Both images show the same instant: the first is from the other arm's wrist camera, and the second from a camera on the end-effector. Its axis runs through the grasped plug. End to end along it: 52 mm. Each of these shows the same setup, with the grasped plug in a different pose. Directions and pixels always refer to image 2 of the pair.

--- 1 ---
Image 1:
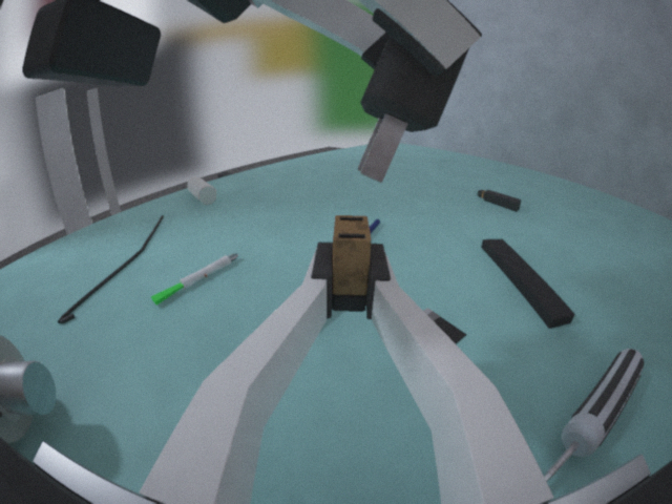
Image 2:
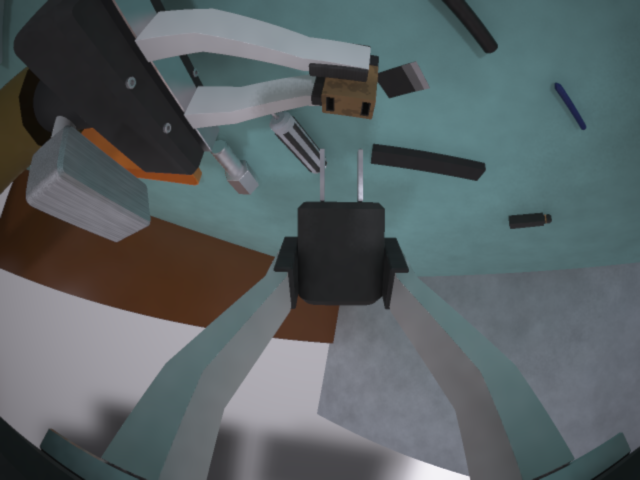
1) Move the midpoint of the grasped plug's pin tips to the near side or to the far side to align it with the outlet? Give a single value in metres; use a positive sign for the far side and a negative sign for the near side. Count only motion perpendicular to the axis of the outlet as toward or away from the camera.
-0.0042
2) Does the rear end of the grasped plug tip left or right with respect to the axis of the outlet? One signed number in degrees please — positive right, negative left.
9
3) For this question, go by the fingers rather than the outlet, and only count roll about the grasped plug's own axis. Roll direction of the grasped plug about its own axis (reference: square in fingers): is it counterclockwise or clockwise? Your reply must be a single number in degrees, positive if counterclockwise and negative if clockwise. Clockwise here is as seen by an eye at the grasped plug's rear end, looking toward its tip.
0
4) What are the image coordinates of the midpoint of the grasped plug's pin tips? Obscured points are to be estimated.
(341, 149)
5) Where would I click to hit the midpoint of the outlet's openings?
(347, 106)
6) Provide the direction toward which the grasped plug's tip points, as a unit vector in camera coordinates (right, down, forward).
[0.00, -0.99, -0.14]

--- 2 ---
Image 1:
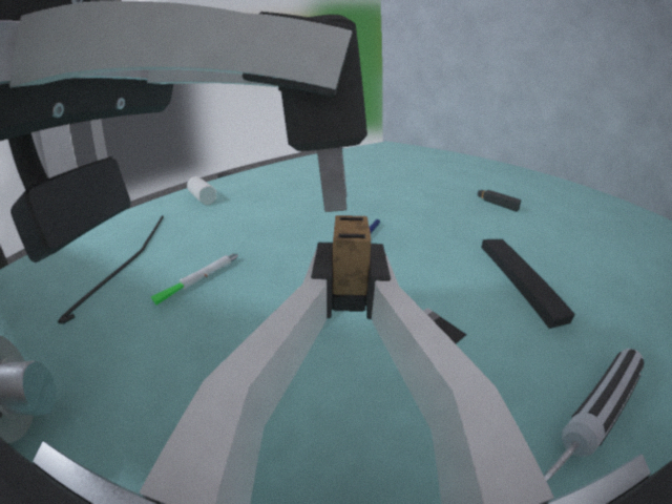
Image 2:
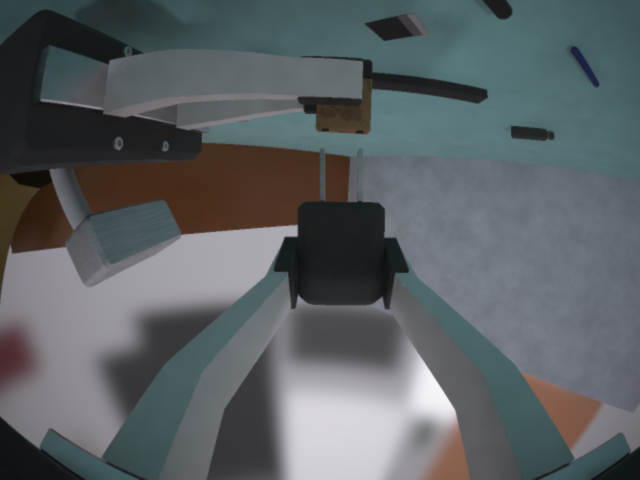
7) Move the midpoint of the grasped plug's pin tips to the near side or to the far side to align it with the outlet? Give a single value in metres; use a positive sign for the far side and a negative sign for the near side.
0.0047
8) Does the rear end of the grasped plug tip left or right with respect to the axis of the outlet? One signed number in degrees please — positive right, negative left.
3
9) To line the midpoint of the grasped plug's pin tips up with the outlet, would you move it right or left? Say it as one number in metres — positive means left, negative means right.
-0.0001
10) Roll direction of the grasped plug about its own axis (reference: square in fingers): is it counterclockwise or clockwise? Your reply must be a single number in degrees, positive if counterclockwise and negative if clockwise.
0
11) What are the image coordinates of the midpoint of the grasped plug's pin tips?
(341, 149)
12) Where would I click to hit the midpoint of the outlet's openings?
(342, 130)
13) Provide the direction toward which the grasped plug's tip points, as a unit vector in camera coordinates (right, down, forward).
[0.00, -0.99, -0.14]

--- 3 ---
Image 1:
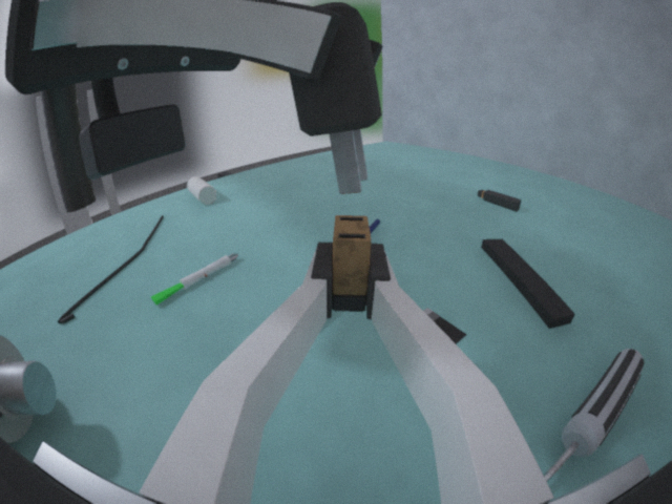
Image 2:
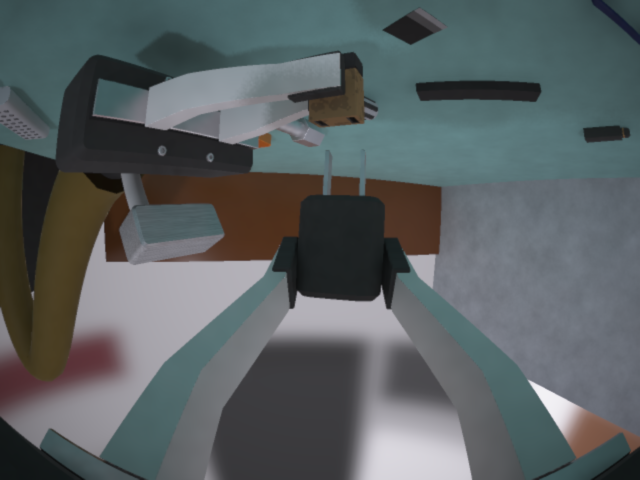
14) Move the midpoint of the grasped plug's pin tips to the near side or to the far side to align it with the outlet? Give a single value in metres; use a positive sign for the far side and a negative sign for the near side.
0.0005
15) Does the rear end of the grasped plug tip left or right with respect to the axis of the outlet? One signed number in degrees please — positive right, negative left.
-2
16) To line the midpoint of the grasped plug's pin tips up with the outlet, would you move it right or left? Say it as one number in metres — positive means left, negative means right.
0.0033
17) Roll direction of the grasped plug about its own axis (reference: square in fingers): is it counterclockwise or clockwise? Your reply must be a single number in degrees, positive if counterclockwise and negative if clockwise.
9
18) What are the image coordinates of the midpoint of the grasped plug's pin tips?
(346, 152)
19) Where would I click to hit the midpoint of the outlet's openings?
(337, 121)
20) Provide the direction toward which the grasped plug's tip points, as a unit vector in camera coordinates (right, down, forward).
[0.06, -1.00, 0.04]

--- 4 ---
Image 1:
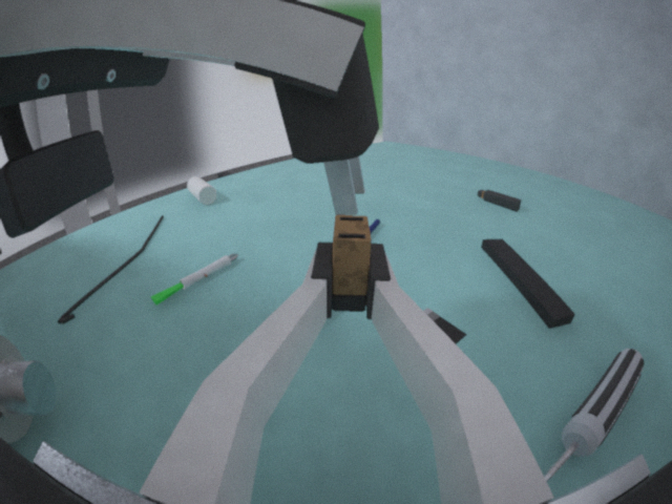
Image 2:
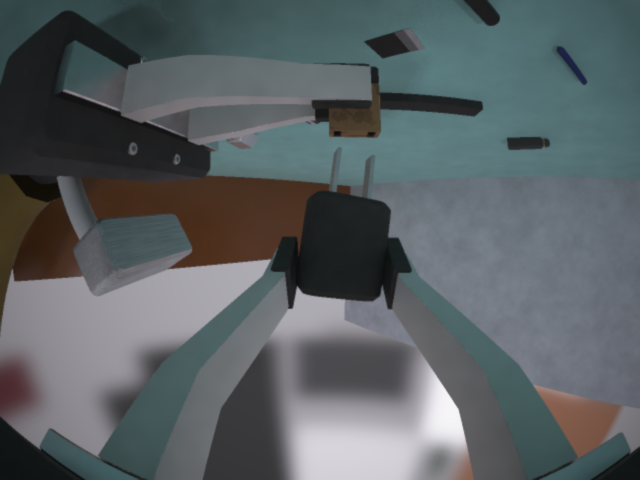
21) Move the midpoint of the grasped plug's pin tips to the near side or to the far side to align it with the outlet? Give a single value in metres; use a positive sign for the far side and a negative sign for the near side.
0.0004
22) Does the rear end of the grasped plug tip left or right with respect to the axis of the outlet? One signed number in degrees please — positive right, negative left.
-6
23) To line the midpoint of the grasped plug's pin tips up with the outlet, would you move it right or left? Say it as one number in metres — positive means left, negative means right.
0.0000
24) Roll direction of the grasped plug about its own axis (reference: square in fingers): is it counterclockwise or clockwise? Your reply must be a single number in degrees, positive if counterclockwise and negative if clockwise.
-13
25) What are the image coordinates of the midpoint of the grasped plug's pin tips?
(354, 153)
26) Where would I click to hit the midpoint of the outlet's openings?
(354, 134)
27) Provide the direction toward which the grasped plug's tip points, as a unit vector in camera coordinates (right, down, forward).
[0.14, -0.99, 0.06]
